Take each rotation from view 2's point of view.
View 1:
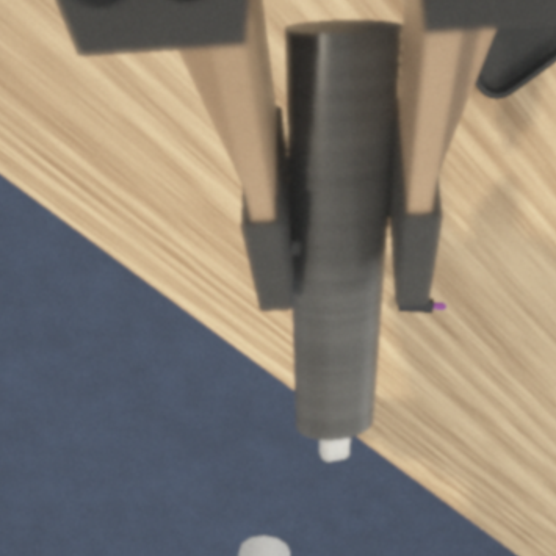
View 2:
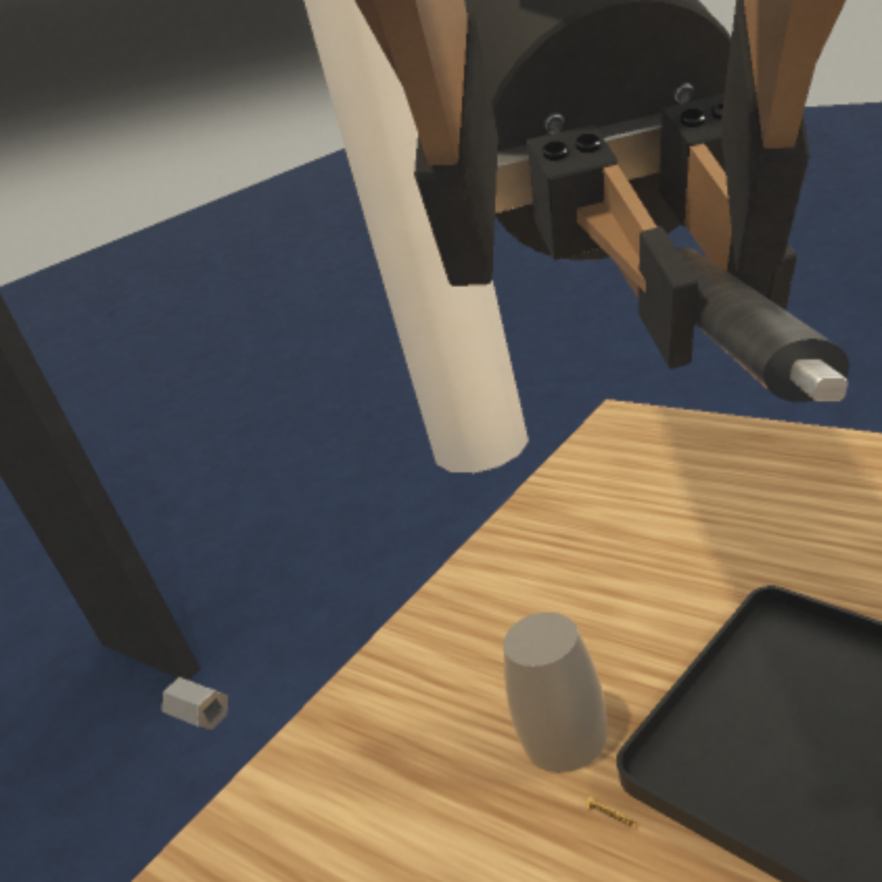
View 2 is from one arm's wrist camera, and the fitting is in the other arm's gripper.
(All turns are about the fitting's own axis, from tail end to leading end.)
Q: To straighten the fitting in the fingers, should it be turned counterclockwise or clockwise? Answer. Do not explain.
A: counterclockwise
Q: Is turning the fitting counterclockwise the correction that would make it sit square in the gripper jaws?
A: yes
